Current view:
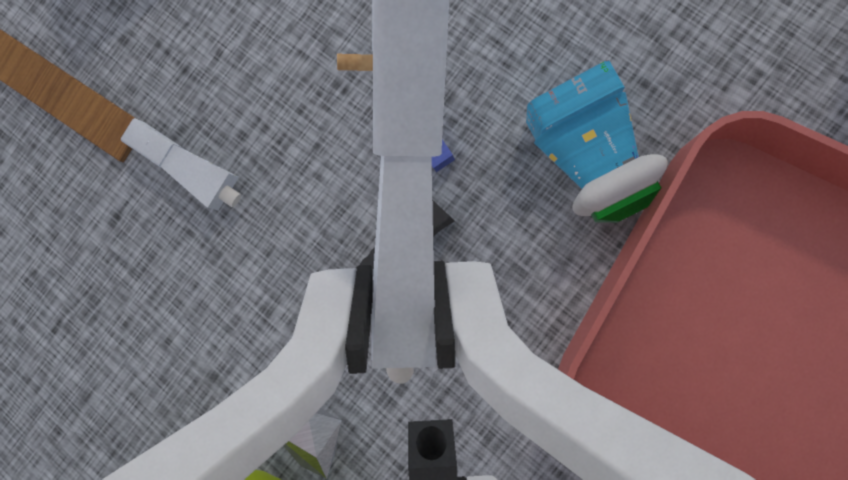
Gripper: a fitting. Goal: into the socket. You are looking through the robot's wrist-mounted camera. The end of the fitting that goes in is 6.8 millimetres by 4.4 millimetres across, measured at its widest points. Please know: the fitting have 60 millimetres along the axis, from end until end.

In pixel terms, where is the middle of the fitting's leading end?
(399, 370)

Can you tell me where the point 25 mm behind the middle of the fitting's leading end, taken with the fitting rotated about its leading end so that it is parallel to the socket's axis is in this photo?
(387, 230)

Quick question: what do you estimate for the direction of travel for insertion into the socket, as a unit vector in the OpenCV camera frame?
[0.05, 0.89, 0.45]

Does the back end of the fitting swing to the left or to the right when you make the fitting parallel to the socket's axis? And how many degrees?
left, 5 degrees

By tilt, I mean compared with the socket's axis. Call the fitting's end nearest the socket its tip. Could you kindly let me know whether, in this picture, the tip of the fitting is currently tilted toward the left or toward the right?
The tip is tilted toward the left.

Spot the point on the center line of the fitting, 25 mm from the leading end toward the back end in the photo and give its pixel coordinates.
(403, 227)

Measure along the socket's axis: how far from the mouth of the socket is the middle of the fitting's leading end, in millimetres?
16.4 mm

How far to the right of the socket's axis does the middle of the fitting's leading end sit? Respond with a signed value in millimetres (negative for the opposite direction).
-4.4

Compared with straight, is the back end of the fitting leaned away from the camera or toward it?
Away from the camera

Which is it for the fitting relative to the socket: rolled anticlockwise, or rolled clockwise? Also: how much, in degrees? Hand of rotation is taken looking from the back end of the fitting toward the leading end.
anticlockwise, 3 degrees

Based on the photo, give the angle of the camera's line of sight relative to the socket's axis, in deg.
43 degrees

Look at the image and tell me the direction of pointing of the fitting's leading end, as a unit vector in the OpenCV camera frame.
[-0.04, 0.91, 0.42]

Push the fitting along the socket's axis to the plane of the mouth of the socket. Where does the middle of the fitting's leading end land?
(406, 444)

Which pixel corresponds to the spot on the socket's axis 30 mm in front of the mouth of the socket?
(422, 296)

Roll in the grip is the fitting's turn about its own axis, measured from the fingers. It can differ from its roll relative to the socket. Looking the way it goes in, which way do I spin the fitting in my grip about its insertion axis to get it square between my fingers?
Clockwise

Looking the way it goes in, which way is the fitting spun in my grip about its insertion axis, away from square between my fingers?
Counterclockwise
